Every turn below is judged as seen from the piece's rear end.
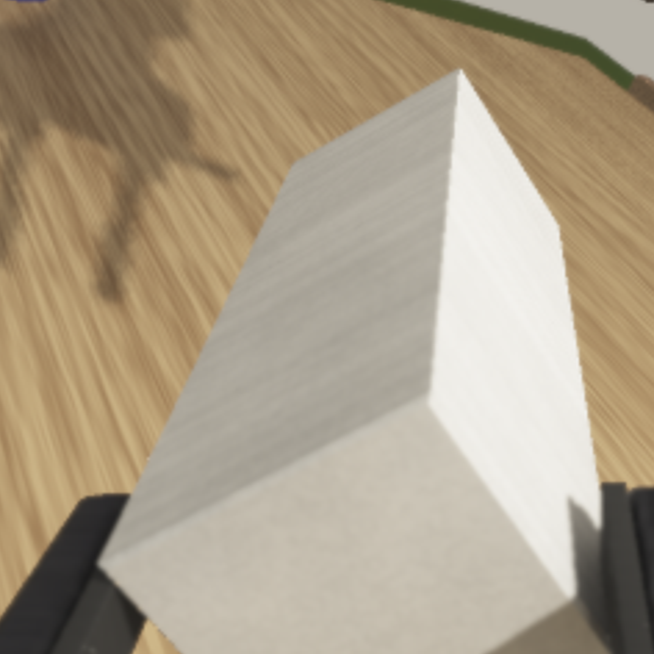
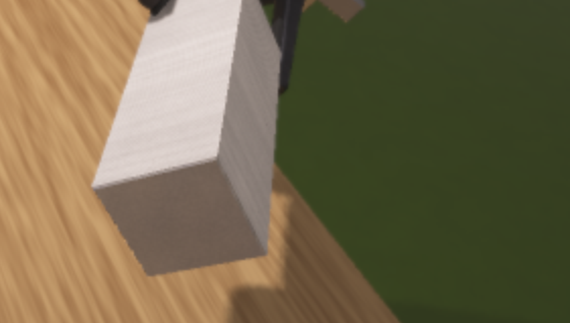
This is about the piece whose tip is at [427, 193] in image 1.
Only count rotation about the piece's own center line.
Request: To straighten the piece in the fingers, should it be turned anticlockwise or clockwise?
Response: Clockwise
